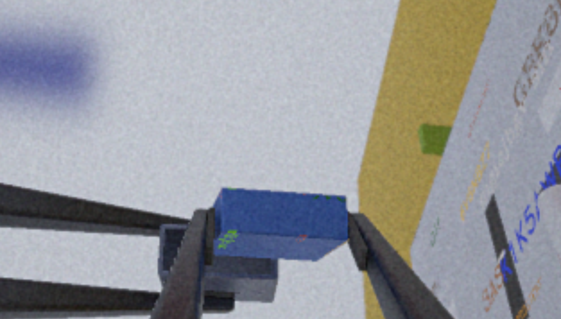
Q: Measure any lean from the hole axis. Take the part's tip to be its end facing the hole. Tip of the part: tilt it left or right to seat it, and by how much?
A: Right by 9.2°
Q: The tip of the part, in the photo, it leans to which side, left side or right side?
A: left
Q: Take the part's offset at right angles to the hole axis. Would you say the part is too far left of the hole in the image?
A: No
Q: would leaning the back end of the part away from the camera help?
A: yes
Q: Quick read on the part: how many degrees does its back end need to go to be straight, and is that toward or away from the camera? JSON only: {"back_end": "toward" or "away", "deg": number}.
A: {"back_end": "away", "deg": 7.7}
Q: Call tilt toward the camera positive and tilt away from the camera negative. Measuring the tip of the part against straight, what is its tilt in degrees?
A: -7.7°
